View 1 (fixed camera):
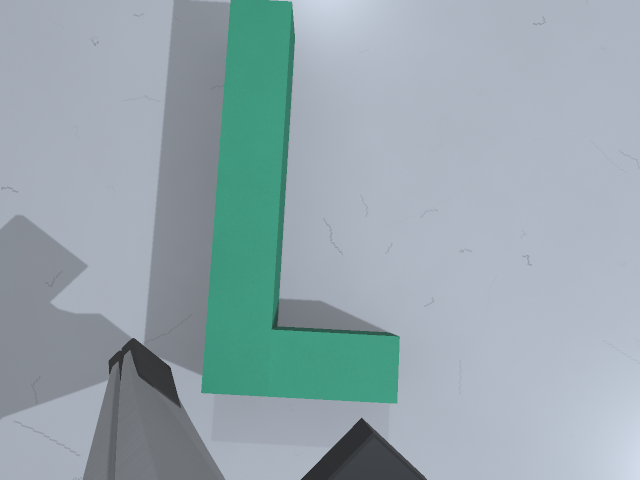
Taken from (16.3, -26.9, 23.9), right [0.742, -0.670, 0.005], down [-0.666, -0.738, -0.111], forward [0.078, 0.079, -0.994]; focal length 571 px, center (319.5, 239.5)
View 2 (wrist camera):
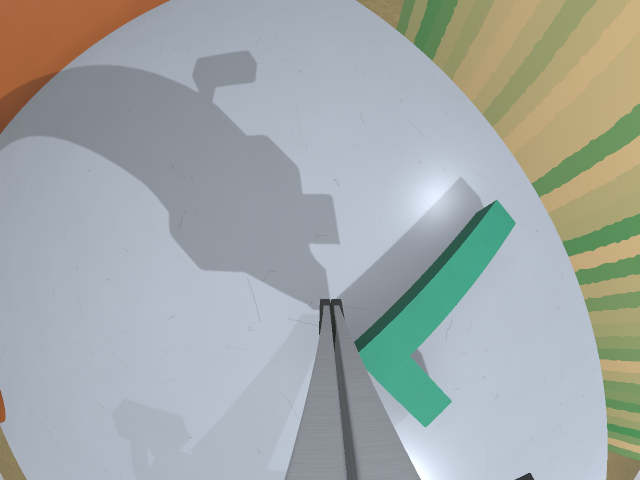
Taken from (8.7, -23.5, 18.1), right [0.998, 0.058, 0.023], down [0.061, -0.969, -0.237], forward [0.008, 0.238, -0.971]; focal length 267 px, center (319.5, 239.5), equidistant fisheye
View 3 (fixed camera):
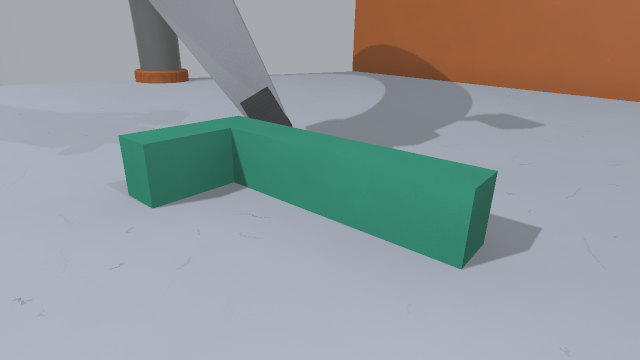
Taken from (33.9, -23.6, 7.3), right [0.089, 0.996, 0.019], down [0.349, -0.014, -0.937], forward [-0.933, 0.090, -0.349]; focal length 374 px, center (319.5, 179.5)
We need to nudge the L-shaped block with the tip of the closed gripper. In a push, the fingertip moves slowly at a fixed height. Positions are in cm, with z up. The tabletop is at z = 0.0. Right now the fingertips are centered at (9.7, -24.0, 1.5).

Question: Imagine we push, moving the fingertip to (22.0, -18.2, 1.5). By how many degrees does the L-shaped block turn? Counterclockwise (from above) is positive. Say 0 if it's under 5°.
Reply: -9

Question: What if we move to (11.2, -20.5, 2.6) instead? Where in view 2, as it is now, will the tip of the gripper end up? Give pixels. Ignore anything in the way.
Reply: (358, 254)
